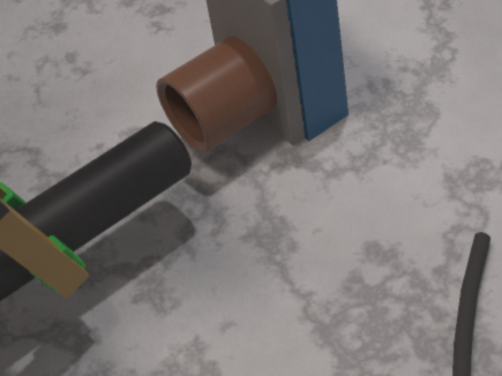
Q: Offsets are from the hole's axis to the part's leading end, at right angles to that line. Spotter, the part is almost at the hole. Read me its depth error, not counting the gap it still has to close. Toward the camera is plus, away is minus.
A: +15.3 mm
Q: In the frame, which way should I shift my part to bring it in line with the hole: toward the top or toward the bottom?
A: top
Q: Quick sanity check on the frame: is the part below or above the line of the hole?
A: Below
